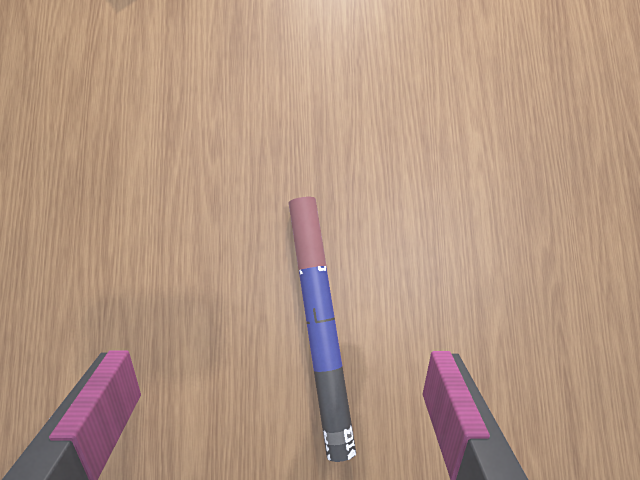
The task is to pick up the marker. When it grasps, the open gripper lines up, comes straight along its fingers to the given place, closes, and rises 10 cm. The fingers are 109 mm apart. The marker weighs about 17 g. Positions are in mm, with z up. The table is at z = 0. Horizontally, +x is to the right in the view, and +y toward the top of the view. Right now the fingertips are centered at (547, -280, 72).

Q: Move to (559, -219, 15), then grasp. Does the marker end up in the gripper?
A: Yes.

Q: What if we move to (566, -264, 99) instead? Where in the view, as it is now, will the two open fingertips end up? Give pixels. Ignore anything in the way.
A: (160, 338) and (509, 340)

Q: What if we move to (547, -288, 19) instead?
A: (184, 367) and (394, 367)

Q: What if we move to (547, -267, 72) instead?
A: (138, 338) and (424, 339)
